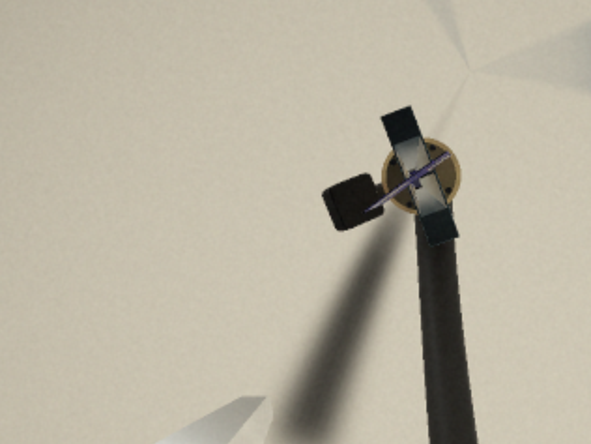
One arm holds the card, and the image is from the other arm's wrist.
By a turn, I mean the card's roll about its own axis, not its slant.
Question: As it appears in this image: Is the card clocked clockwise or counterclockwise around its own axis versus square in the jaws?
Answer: counterclockwise
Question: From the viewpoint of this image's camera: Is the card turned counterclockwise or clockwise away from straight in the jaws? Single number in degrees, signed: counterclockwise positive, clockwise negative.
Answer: 15.6
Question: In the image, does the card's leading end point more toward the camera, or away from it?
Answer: toward
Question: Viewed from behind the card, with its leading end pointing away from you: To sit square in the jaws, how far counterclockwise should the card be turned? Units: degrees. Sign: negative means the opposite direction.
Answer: 15.6
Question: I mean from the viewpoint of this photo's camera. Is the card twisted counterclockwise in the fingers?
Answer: yes
